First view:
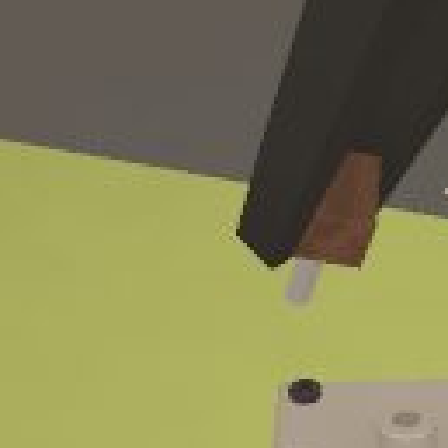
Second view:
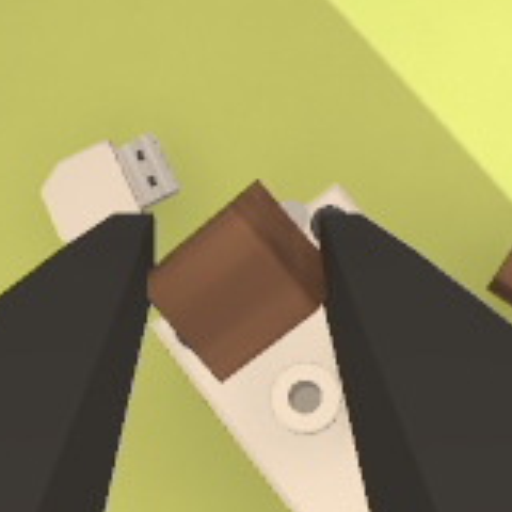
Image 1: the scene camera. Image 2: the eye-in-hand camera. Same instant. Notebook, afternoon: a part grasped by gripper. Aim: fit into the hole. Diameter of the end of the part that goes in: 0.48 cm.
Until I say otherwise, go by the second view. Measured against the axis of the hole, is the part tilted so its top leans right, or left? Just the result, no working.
Left
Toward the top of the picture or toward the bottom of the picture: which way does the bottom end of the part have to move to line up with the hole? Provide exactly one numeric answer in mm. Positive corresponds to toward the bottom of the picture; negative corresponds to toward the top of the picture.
+23
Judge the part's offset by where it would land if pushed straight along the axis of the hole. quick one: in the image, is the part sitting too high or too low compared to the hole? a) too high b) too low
a
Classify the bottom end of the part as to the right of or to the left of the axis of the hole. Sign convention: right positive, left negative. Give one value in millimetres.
-1
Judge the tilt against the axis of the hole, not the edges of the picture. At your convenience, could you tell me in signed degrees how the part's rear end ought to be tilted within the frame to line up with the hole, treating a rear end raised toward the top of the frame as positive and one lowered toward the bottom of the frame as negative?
+27°
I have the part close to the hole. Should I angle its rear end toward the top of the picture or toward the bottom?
Top
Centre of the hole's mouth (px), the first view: [406, 419]
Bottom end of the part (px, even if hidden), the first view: [297, 296]
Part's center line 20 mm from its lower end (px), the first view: [319, 233]
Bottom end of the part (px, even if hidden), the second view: [291, 216]
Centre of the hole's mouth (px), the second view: [305, 397]
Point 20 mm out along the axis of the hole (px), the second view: [300, 388]
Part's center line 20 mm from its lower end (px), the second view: [256, 258]
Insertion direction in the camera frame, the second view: [0.09, 0.31, 0.95]
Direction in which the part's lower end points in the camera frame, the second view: [0.26, -0.17, 0.95]
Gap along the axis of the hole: 18 mm
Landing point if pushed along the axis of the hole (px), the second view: [297, 243]
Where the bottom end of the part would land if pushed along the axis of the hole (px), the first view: [303, 379]
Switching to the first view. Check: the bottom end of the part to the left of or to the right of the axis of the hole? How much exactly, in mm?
19 mm left
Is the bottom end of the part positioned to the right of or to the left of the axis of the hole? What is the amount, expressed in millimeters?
19 mm left
